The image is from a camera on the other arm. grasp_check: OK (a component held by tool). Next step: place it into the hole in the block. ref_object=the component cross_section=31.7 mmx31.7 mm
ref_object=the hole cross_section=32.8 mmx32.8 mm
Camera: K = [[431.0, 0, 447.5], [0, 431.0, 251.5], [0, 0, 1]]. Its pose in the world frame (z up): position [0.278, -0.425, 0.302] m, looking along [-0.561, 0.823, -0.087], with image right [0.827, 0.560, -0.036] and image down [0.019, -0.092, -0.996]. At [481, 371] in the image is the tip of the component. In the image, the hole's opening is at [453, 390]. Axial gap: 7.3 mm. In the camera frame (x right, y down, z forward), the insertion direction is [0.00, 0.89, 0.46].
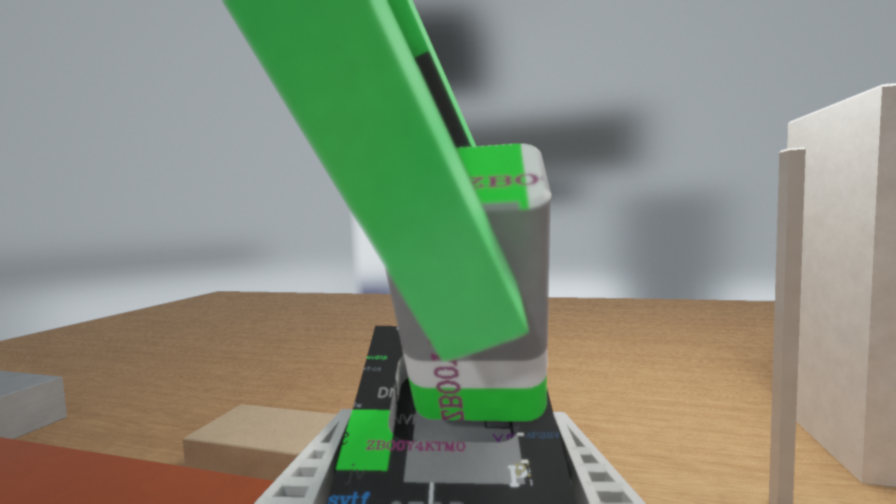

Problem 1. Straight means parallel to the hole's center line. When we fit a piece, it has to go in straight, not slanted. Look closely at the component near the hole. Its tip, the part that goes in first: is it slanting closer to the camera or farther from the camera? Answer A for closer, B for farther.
B
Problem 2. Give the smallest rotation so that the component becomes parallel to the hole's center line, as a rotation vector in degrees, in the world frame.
[-6, 3, 2]
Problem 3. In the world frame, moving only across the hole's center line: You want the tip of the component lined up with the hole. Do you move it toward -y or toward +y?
-y
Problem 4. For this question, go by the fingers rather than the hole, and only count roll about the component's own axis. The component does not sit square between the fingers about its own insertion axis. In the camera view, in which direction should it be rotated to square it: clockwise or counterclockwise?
Counterclockwise
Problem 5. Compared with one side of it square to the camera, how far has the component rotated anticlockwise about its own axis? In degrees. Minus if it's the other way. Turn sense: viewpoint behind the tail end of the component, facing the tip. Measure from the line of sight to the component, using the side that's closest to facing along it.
-6
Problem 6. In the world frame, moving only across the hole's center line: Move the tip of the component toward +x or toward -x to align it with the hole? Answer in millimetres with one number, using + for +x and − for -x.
-6.1
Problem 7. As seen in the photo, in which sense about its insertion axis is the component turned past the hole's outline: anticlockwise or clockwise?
clockwise
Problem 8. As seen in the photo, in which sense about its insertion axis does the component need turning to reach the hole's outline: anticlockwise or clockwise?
anticlockwise
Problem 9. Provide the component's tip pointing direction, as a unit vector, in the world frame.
[-0.19, 0.41, -0.89]
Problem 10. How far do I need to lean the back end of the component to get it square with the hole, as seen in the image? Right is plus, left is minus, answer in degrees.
6°
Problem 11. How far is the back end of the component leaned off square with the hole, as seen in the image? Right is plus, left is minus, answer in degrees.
-6°
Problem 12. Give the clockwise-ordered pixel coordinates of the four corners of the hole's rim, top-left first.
[400, 349], [508, 350], [522, 443], [384, 440]
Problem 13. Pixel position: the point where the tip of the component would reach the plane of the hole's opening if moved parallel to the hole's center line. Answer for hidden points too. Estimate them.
[480, 391]
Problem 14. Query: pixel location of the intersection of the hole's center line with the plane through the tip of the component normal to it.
[454, 369]
